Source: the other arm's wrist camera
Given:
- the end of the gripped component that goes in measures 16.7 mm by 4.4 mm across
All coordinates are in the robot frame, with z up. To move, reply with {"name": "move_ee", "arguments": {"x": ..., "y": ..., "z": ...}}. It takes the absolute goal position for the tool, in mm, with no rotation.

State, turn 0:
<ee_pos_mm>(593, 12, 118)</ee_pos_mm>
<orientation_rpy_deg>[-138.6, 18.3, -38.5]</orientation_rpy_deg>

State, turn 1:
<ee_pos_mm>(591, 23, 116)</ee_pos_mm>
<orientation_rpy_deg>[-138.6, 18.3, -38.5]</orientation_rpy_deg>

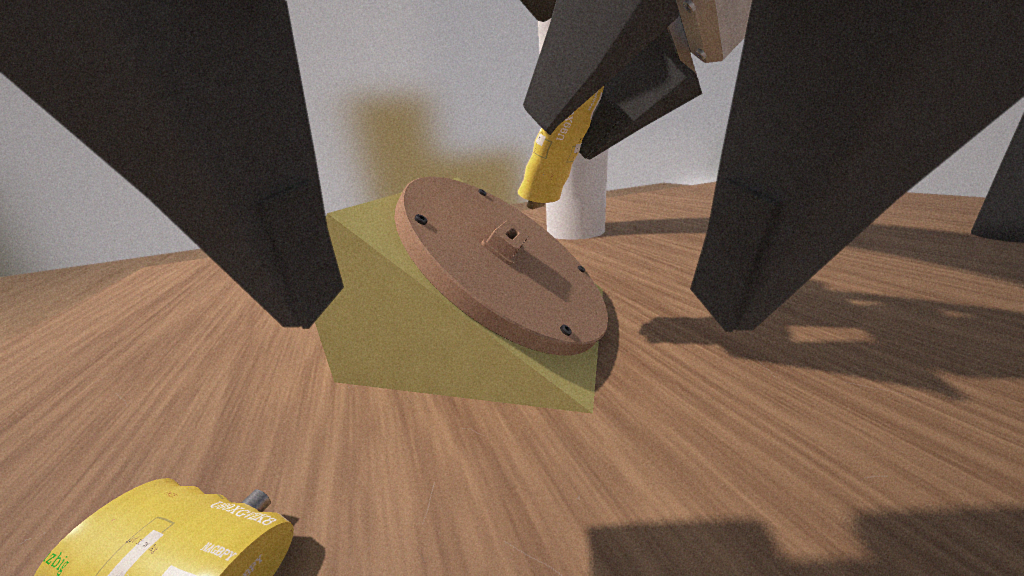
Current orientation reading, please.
[-138.6, 18.3, -38.5]
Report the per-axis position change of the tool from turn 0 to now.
(-2, 11, -2)
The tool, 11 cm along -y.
{"name": "move_ee", "arguments": {"x": 591, "y": -87, "z": 116}}
